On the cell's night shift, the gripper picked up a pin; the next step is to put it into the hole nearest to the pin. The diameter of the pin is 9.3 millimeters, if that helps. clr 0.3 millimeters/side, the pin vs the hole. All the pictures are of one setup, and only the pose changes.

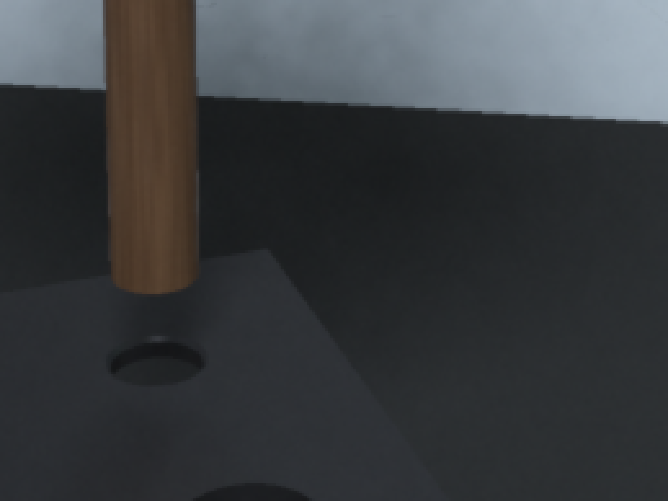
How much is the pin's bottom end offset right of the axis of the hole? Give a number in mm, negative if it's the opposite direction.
0.0
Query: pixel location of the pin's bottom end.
[155, 273]
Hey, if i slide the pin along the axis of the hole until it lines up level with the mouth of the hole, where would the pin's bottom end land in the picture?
[157, 360]
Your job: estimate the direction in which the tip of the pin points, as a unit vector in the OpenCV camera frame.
[-0.05, 0.94, 0.34]

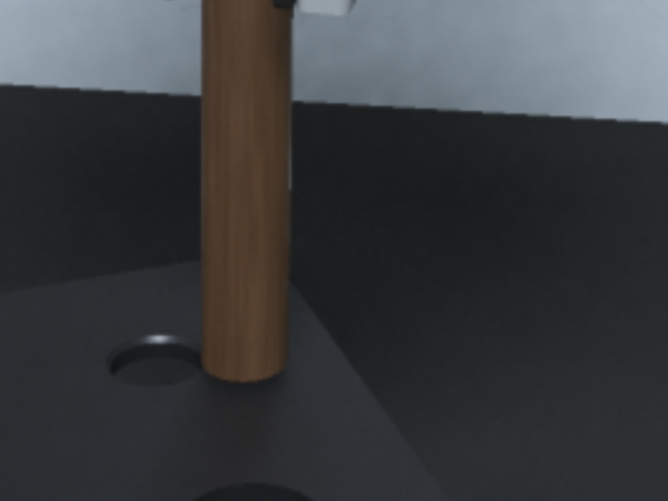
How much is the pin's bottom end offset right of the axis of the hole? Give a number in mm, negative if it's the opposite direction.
+9.4
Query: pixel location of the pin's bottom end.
[244, 358]
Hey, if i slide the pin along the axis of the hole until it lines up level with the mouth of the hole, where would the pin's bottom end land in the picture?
[244, 368]
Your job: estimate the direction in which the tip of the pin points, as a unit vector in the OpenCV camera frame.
[-0.06, 0.93, 0.36]

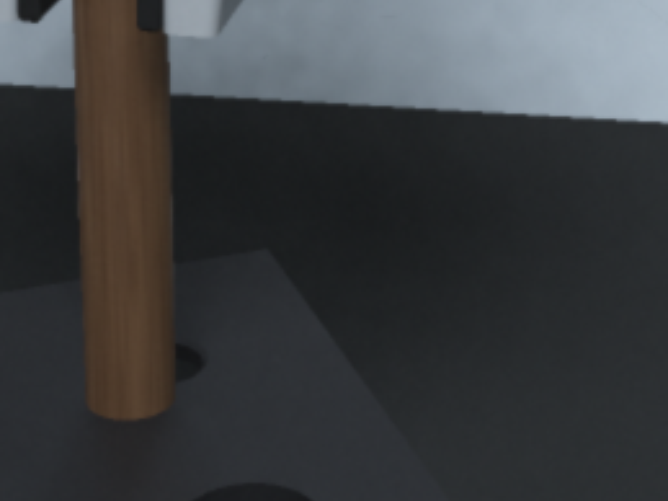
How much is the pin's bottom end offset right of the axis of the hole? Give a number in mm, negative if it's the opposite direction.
-2.8
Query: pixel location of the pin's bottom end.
[131, 396]
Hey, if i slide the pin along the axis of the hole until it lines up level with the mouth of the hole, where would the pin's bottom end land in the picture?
[131, 398]
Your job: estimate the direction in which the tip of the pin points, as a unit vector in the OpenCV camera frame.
[-0.05, 0.94, 0.34]

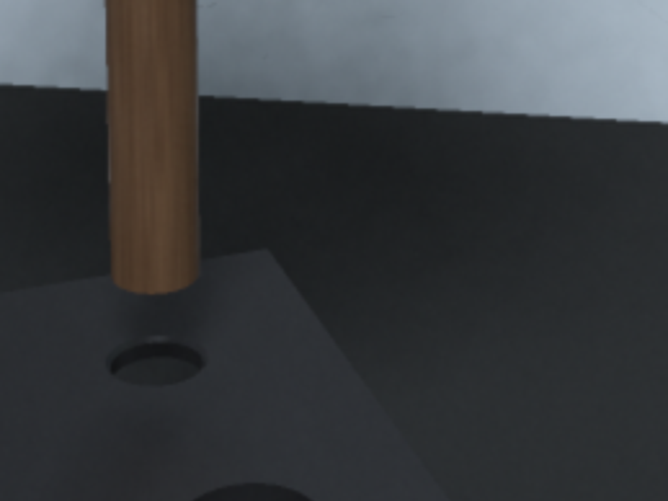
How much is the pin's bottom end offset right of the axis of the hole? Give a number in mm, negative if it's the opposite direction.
0.0
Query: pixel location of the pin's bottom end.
[155, 273]
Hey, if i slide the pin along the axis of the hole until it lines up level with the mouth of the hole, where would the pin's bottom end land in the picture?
[157, 359]
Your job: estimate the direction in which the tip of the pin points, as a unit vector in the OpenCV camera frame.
[-0.05, 0.94, 0.34]

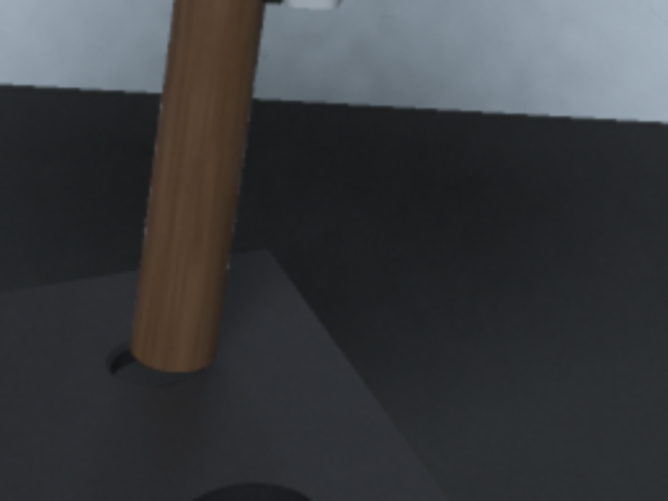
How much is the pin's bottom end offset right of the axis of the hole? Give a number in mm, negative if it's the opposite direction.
+1.8
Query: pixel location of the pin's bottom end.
[173, 349]
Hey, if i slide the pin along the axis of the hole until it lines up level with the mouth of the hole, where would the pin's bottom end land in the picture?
[173, 355]
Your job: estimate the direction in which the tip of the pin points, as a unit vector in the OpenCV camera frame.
[-0.18, 0.92, 0.34]

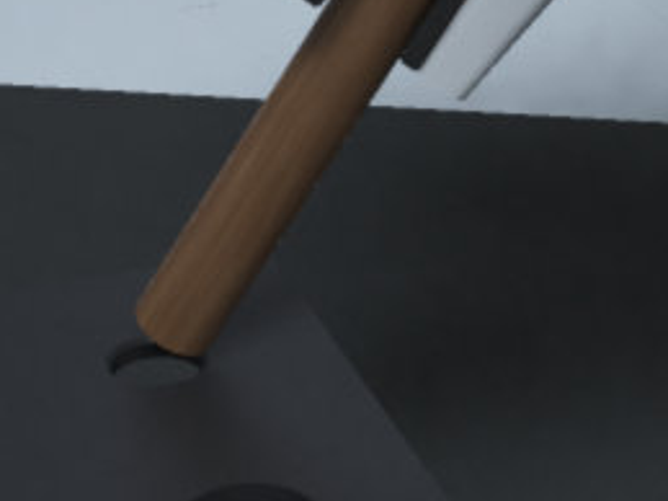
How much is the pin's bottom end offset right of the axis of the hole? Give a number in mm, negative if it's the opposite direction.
+1.9
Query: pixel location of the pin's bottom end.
[174, 325]
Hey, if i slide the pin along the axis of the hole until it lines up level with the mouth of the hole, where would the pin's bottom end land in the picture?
[174, 353]
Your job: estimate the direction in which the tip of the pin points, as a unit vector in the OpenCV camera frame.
[-0.53, 0.78, 0.34]

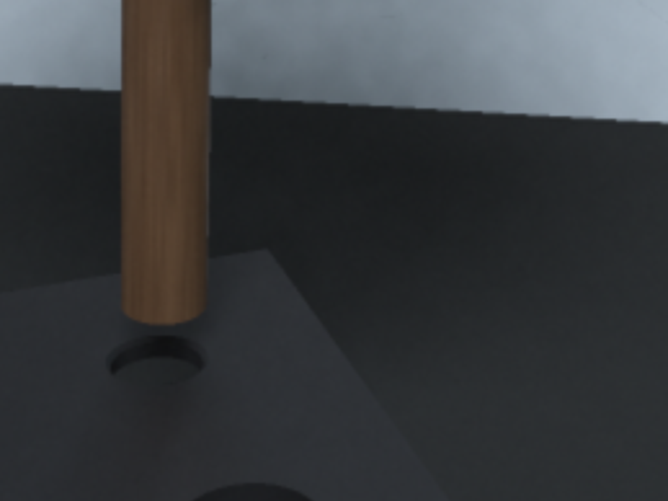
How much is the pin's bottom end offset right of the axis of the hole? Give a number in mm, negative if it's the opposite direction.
+0.9
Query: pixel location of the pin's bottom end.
[164, 303]
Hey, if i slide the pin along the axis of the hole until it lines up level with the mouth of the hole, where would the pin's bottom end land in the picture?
[164, 342]
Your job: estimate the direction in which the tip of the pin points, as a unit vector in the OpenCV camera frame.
[-0.07, 0.94, 0.34]

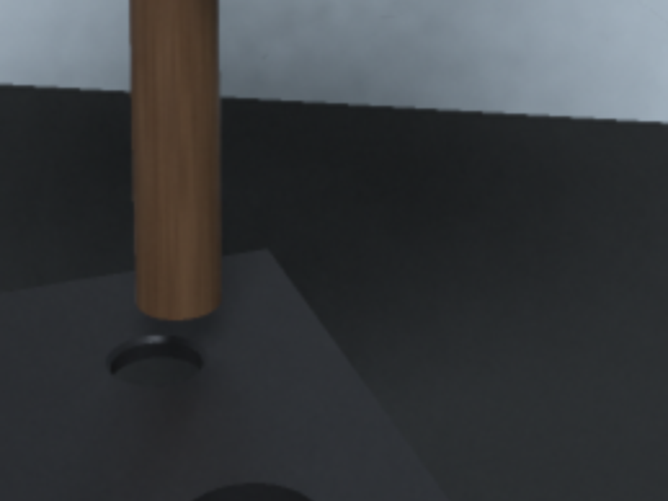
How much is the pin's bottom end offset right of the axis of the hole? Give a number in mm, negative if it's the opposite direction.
+2.5
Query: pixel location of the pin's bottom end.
[179, 299]
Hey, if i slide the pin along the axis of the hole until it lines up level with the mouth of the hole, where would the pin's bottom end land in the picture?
[179, 339]
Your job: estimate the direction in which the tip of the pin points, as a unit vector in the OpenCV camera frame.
[-0.05, 0.94, 0.34]
